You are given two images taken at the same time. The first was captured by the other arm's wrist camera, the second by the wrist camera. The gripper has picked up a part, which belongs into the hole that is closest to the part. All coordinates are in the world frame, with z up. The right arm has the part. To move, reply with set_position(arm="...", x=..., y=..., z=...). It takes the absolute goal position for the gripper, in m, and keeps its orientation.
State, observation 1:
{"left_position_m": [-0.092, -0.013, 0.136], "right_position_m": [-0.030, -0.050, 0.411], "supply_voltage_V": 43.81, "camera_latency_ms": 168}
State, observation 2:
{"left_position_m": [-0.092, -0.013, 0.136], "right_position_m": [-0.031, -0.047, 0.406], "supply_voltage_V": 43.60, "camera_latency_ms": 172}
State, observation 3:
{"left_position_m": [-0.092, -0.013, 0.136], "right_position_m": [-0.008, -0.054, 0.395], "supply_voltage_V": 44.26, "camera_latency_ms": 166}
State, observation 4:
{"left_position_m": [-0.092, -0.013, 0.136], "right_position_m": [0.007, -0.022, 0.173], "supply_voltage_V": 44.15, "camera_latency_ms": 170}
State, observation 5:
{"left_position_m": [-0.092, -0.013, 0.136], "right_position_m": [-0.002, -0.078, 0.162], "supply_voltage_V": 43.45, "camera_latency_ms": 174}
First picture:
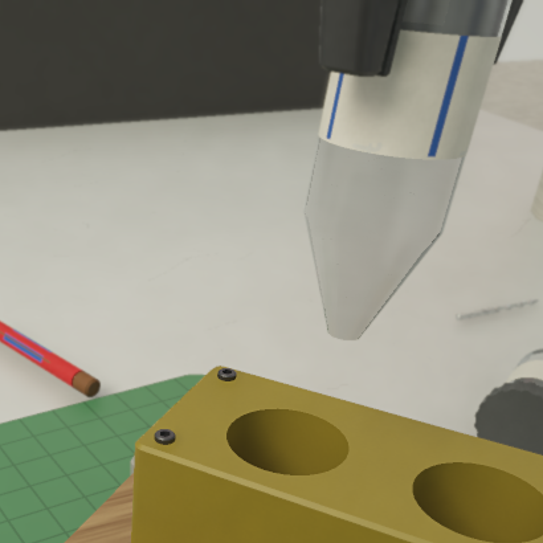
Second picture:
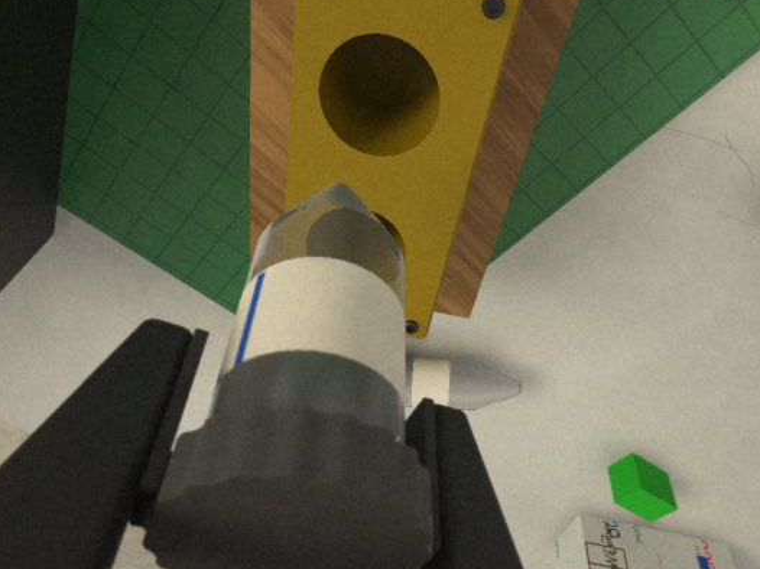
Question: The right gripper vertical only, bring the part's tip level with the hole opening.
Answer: set_position(arm="right", x=-0.002, y=-0.078, z=0.133)
